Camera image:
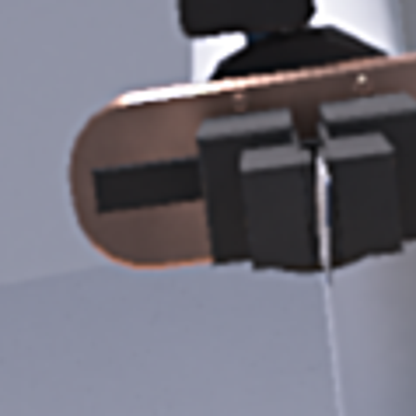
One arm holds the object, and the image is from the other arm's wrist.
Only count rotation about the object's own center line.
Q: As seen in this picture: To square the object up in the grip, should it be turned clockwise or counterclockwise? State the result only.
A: counterclockwise
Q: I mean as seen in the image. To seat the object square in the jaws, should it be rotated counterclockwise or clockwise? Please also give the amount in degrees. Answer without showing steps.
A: counterclockwise, 5°
